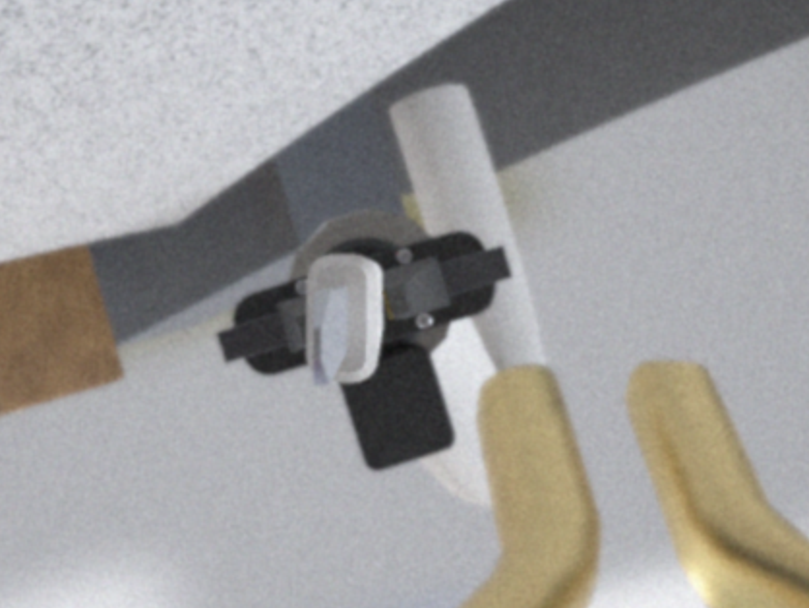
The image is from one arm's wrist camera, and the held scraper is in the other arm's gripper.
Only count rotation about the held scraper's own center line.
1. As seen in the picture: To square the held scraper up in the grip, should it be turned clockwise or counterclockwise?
counterclockwise
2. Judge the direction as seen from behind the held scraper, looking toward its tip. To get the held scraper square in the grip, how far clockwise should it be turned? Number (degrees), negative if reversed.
17.7
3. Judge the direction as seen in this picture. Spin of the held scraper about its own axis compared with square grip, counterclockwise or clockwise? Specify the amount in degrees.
17.7 deg clockwise
